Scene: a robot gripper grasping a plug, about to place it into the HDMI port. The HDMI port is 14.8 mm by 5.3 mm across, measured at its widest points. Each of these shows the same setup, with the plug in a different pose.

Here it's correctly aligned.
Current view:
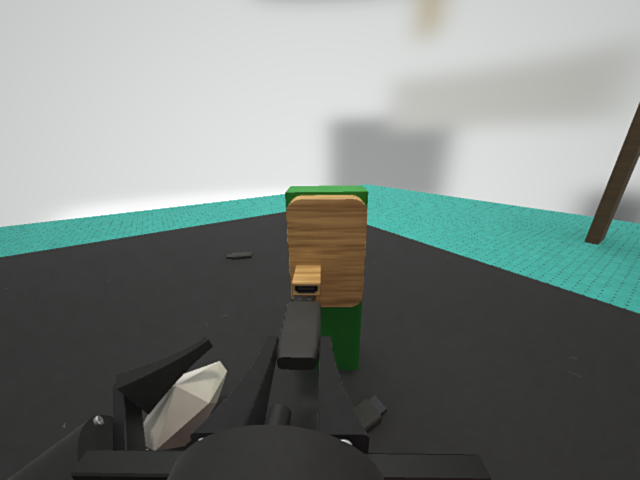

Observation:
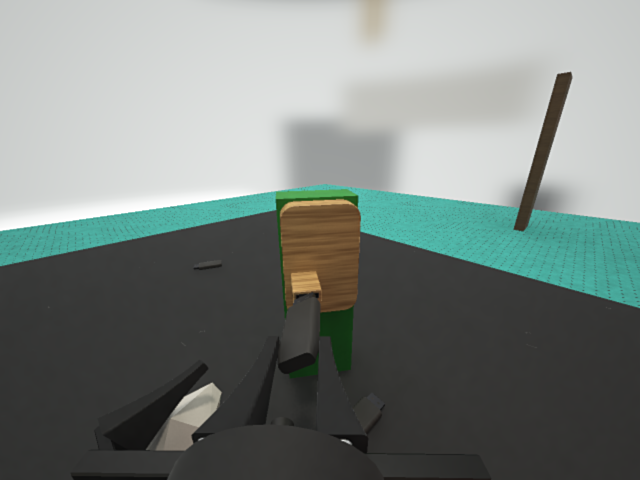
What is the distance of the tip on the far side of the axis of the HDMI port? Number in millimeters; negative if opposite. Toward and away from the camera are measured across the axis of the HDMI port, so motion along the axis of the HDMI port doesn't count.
-3.9
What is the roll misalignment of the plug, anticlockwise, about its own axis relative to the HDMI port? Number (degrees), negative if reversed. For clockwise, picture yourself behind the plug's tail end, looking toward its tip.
27
